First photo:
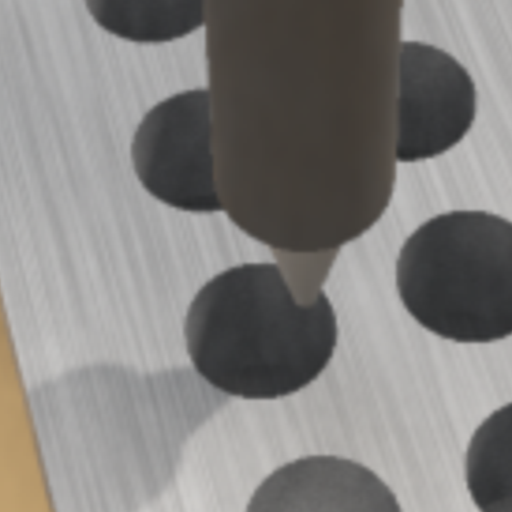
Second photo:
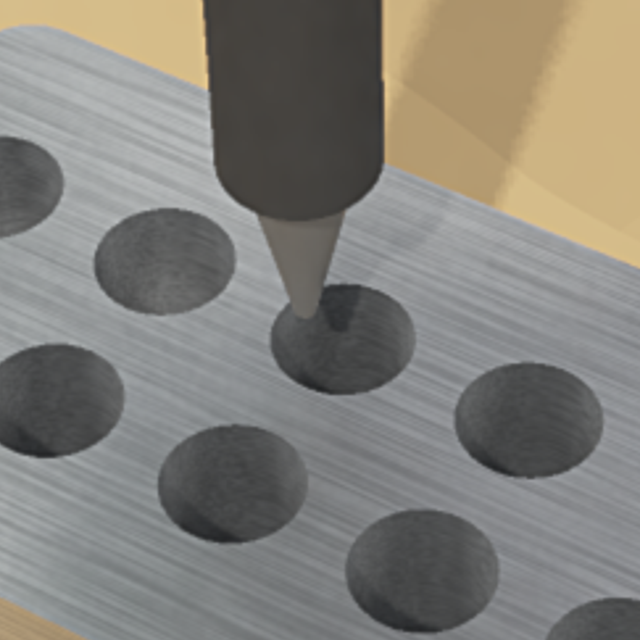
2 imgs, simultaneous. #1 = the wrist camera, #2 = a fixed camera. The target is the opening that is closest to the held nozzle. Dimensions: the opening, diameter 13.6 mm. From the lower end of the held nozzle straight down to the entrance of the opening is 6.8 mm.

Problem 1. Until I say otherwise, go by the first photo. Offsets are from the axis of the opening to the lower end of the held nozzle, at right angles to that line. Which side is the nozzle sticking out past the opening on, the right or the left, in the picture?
right
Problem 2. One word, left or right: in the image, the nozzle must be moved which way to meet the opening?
left
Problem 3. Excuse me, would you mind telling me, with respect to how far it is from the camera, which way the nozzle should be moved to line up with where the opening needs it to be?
Farther from the camera
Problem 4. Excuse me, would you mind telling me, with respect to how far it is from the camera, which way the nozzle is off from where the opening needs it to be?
Too near the camera
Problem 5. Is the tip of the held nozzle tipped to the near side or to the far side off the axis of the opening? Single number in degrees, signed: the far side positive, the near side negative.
0
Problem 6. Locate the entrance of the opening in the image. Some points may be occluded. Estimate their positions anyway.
(260, 329)
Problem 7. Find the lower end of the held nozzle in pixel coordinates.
(305, 296)
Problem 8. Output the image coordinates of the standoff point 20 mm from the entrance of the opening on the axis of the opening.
(255, 208)
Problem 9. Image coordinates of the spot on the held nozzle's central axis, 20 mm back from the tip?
(304, 169)
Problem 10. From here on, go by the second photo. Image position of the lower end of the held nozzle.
(305, 309)
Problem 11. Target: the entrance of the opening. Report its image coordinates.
(342, 338)
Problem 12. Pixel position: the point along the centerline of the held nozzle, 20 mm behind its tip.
(298, 154)
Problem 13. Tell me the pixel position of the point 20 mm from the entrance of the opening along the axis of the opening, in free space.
(339, 189)
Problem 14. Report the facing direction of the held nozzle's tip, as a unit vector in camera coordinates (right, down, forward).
[0.04, 0.58, 0.82]
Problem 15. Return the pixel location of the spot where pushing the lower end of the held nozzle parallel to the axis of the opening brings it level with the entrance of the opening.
(306, 358)
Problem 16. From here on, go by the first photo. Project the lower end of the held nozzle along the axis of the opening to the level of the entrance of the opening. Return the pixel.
(306, 335)
